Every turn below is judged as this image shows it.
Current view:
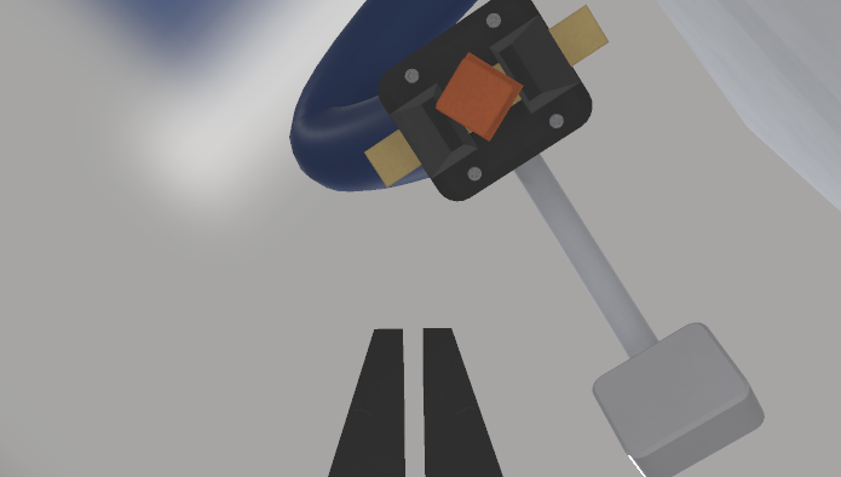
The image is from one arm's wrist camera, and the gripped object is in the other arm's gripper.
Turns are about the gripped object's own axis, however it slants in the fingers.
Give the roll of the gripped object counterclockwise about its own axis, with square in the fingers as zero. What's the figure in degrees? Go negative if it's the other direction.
26
